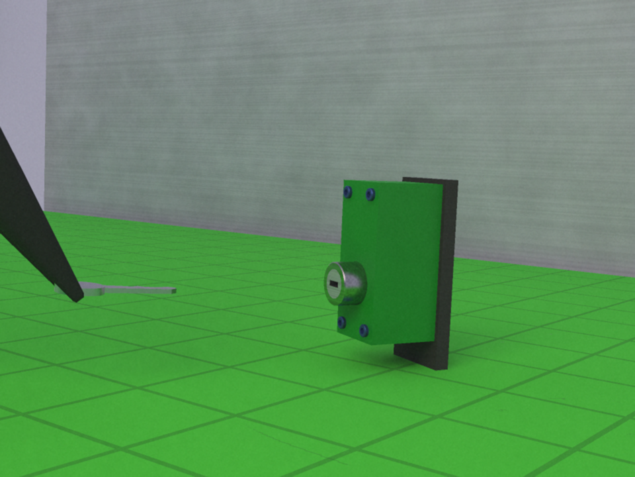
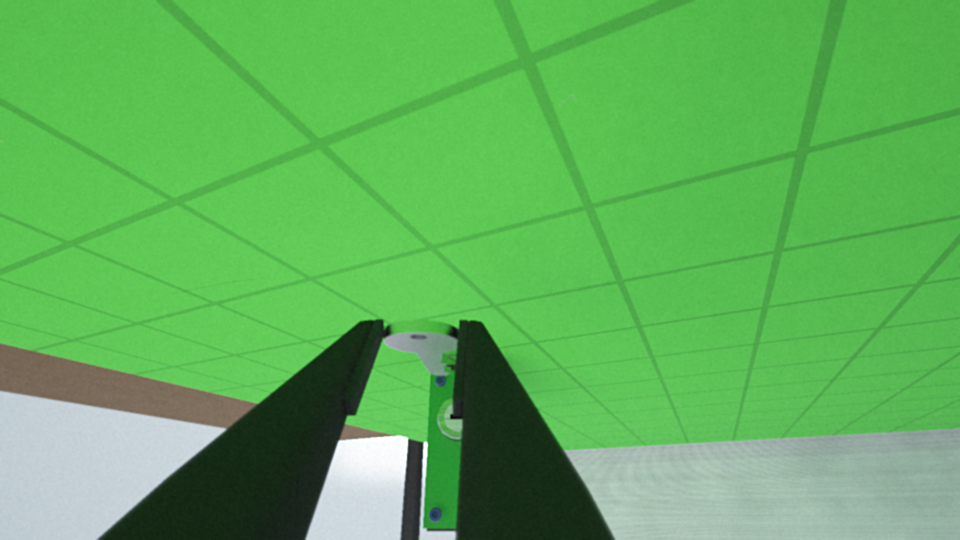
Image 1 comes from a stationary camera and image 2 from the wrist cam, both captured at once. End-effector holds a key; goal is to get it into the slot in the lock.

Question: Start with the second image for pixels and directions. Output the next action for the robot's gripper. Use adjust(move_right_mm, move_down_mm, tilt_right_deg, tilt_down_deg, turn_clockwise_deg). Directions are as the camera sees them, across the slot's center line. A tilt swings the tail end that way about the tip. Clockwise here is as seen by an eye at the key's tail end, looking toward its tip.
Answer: adjust(0.8, 0.5, 2, -3, 0)
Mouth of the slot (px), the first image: x=333, y=283
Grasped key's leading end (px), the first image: x=175, y=290
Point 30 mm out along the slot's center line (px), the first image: x=272, y=285
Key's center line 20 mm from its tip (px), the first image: x=127, y=289
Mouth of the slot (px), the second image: x=458, y=416
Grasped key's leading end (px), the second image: x=442, y=372
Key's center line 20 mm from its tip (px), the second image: x=433, y=357
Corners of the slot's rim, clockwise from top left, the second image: x=449, y=414, x=466, y=413, x=466, y=419, x=449, y=419
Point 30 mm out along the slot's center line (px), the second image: x=453, y=403
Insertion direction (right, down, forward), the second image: [0.01, 0.48, 0.88]
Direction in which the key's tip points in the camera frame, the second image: [0.05, 0.43, 0.90]
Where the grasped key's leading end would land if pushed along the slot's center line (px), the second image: x=456, y=415
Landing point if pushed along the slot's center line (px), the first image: x=334, y=285
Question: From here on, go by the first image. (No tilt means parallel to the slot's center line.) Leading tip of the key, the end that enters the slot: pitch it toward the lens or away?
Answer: Toward the lens
